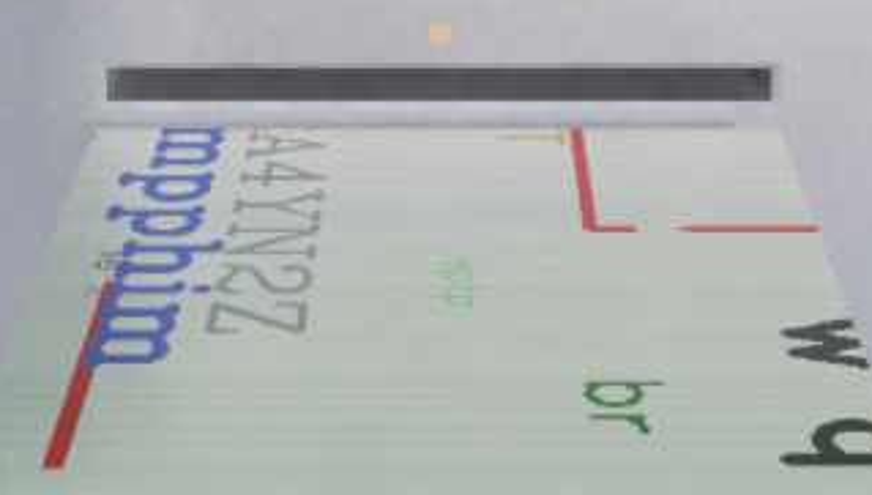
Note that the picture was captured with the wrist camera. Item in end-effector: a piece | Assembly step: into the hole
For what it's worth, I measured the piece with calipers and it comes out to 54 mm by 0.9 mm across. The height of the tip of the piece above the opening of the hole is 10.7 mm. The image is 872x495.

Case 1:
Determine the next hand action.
It's lined up and straight, so push it straight in.
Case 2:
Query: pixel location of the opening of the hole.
(439, 87)
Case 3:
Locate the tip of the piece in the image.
(437, 133)
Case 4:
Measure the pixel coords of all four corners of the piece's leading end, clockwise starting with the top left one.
(113, 127), (761, 127), (760, 138), (114, 138)
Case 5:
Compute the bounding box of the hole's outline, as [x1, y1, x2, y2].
[104, 71, 773, 104]
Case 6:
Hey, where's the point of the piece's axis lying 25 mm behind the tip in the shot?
(435, 274)
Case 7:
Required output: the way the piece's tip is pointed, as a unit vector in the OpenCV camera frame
[0.00, -0.25, 0.97]
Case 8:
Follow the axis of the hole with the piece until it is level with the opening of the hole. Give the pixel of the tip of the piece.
(438, 84)
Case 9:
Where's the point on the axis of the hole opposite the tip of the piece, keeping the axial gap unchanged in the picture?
(438, 136)
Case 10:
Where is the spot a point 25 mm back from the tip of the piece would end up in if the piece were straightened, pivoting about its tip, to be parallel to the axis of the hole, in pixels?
(435, 272)
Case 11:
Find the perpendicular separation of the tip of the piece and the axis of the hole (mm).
0.3
